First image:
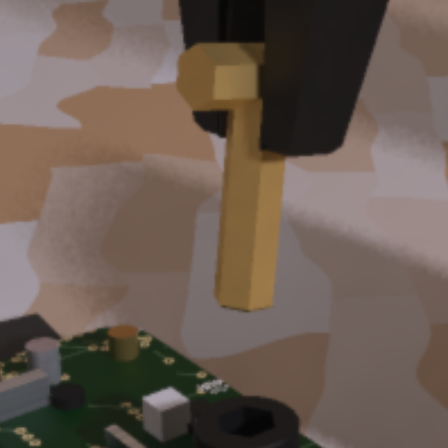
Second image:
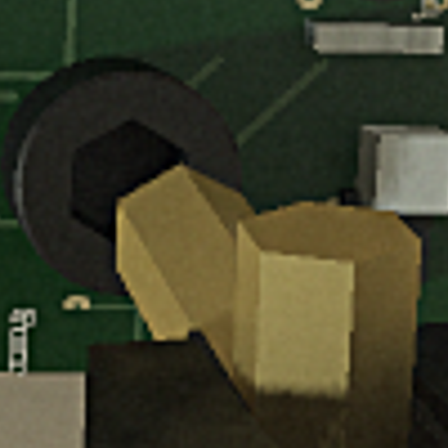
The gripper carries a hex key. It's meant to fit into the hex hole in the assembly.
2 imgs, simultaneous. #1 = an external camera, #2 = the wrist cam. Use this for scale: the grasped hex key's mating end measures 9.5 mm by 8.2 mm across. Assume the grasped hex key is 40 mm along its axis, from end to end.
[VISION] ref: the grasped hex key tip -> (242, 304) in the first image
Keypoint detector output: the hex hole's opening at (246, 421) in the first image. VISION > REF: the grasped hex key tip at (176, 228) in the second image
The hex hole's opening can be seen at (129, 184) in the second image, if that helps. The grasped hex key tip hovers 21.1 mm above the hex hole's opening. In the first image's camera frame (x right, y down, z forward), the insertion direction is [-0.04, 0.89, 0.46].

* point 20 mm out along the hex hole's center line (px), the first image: (243, 310)
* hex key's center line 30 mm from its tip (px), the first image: (259, 110)
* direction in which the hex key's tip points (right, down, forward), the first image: [-0.12, 0.95, 0.30]
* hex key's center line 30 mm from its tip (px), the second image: (293, 409)
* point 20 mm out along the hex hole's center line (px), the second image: (172, 227)
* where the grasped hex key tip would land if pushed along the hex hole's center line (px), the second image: (131, 183)
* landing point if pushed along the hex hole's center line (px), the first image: (245, 421)
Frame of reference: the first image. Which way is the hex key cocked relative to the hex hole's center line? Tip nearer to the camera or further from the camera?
nearer
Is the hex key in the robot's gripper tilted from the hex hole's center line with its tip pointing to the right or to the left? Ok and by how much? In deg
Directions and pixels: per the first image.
left, 6°
